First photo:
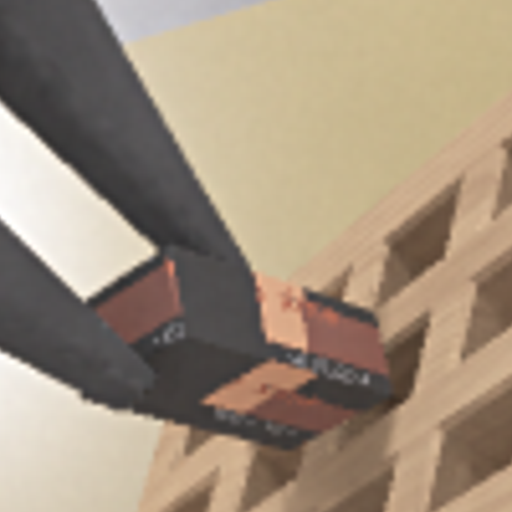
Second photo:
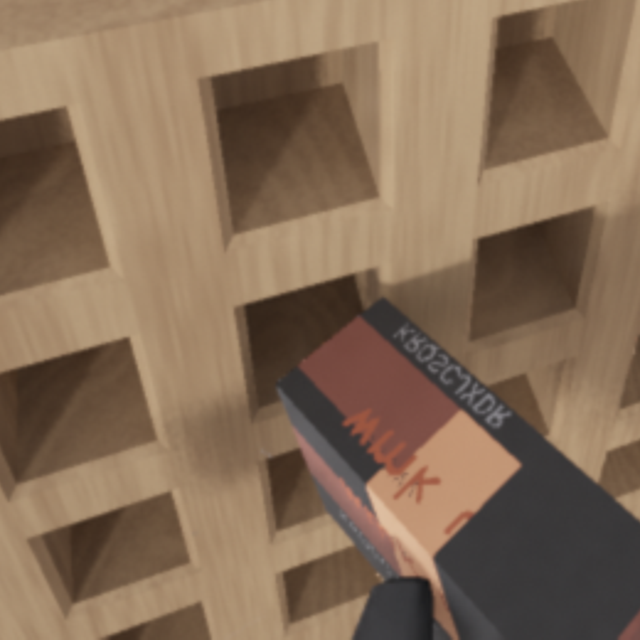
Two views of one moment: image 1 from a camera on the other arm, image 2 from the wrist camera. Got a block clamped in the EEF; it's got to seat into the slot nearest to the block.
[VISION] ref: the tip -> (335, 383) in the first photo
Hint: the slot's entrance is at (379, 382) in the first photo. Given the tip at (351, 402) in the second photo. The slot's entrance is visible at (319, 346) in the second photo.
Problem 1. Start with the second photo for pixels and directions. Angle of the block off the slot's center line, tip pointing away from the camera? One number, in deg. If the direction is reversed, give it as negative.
14
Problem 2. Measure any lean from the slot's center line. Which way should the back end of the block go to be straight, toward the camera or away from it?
Away from the camera, by 14°.
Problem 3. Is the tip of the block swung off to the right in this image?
No.
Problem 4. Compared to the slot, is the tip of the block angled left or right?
Left.
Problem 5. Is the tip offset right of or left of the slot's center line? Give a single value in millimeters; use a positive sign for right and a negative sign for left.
1.9
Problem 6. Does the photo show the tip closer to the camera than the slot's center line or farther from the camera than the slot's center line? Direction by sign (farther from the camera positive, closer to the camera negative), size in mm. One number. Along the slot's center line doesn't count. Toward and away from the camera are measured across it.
2.7
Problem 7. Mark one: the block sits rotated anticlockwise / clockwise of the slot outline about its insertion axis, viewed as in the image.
anticlockwise
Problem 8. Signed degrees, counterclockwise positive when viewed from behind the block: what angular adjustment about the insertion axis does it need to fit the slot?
-7
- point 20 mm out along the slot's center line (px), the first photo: (263, 319)
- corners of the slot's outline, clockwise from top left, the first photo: (351, 371), (428, 313), (409, 393), (331, 448)
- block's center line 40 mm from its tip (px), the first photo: (124, 323)
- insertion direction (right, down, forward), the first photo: [0.79, 0.40, 0.47]
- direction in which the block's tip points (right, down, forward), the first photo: [0.60, 0.12, 0.79]
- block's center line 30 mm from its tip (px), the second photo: (550, 606)
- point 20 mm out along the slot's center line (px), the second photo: (365, 538)
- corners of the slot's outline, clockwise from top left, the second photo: (244, 309), (383, 270), (383, 378), (260, 417)
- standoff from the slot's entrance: 5.7 mm
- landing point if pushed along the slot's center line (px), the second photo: (339, 353)
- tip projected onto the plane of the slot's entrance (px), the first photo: (367, 400)
